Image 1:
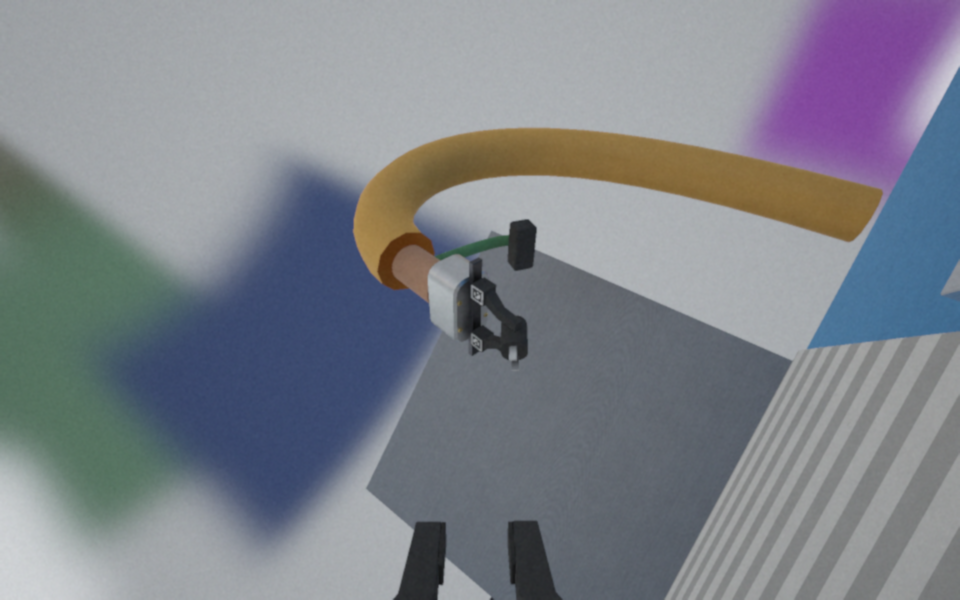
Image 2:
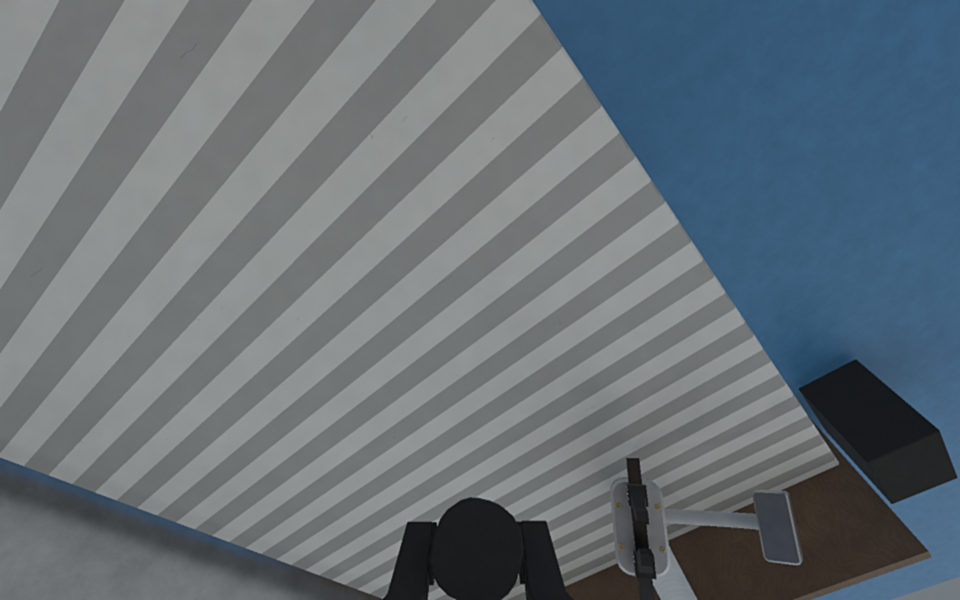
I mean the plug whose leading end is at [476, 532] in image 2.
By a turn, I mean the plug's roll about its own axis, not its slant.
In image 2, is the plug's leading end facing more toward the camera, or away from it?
away
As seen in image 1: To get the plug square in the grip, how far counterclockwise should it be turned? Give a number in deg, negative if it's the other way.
-13
